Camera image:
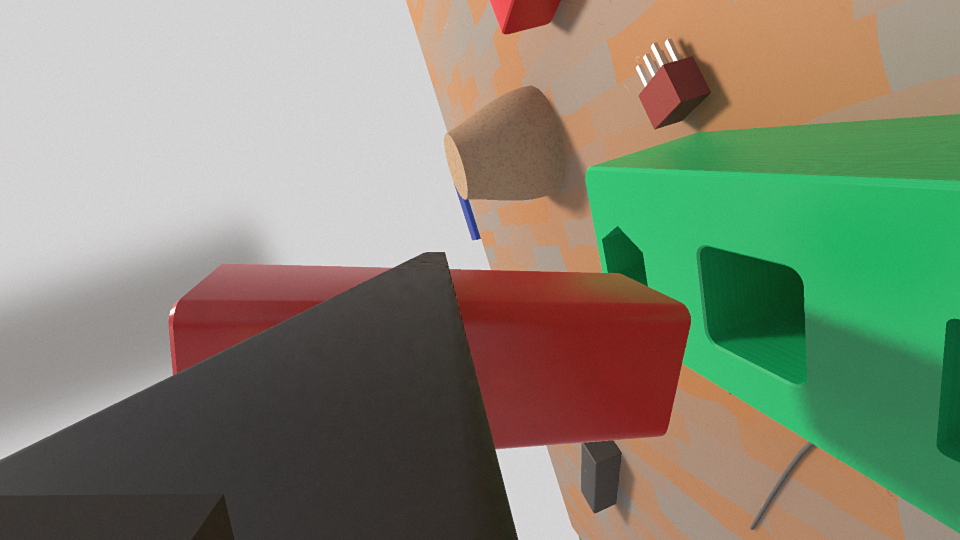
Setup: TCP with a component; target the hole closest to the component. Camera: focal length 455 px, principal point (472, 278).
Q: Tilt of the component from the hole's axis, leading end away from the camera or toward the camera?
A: away
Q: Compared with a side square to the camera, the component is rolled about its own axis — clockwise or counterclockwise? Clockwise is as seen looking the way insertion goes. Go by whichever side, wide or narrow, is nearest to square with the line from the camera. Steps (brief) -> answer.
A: Across its leading end, its midline runs from (629, 402) to (650, 290)
Square to the camera, that would run from (644, 410) to (634, 288)
So it's rolled about 25° clockwise
Answer: clockwise
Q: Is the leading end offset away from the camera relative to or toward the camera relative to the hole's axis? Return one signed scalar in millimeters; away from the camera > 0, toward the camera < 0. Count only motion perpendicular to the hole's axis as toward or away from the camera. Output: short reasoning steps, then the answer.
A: Leading end at (639, 348), hole at (746, 312)
Gap along the axis ≈ 42.9 mm
Pushed straight in, it lands at (753, 302)
Its miss has a component of 11.1 px toward the camera
Scale that way ≈ 2.09 px/mm
Offset = 11.1 / 2.09 = 5.3 mm
Answer: -5.3
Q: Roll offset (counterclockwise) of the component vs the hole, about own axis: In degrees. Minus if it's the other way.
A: -1
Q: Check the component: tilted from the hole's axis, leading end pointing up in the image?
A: no
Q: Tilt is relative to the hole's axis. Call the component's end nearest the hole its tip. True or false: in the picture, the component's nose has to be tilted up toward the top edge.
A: True
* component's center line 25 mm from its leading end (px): (565, 350)
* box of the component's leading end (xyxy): [599, 274, 693, 437]
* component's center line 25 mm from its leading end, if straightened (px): (567, 377)
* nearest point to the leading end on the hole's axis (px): (635, 357)
